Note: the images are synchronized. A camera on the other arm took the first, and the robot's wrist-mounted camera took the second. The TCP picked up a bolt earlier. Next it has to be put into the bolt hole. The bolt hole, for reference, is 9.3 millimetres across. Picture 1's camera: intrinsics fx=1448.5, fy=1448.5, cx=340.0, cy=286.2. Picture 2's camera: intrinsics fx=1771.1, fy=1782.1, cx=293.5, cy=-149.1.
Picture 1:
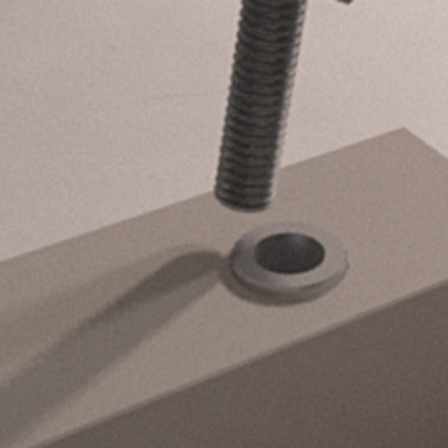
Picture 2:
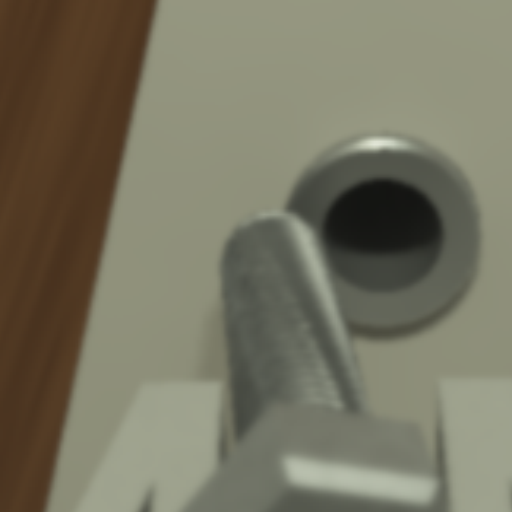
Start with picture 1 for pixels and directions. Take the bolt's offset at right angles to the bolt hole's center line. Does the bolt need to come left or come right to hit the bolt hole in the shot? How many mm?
Right, 5.8 mm
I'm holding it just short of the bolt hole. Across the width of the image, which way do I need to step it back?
To the right.
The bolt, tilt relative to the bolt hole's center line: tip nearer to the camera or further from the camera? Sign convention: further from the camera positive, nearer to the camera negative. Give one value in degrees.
-2
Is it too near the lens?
No
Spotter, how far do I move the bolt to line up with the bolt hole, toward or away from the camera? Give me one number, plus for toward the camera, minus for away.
+5.8 mm
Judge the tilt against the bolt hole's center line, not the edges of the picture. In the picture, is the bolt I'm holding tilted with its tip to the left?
Yes
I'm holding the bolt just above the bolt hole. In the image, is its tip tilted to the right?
No
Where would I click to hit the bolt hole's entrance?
(289, 253)
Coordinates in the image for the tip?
(243, 197)
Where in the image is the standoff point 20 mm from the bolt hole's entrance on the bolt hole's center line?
(290, 115)
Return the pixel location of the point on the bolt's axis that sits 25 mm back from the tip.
(271, 18)
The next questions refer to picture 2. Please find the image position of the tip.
(273, 261)
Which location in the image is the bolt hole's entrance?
(382, 236)
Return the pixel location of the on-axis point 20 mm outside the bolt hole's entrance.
(393, 365)
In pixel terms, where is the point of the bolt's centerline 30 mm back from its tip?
(304, 429)
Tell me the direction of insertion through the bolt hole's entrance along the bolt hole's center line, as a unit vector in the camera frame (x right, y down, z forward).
[0.01, -0.20, 0.98]
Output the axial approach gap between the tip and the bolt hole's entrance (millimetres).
4.6 mm
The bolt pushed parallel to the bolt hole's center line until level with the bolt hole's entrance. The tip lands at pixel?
(274, 235)
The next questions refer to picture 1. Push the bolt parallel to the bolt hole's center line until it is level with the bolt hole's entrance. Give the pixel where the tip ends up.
(243, 227)
